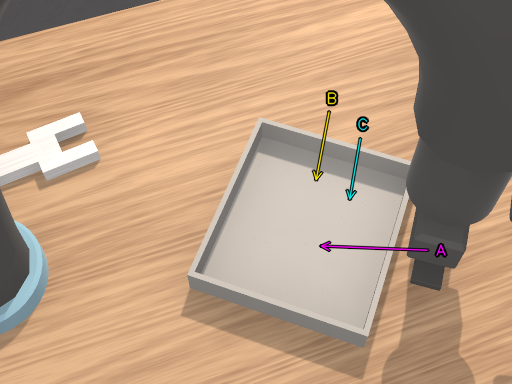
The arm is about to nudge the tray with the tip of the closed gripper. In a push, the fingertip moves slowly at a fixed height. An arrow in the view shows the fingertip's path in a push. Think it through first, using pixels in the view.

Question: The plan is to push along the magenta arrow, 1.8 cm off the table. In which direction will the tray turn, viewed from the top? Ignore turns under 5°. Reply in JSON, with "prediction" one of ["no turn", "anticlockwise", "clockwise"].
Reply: Center of mass: (307, 227)
Path: (427, 250) to (321, 246)
Looking along the push, its line passes 2.1 cm left of the center of mass.
Pushing on the left turns it clockwise.
Answer: {"prediction": "clockwise"}
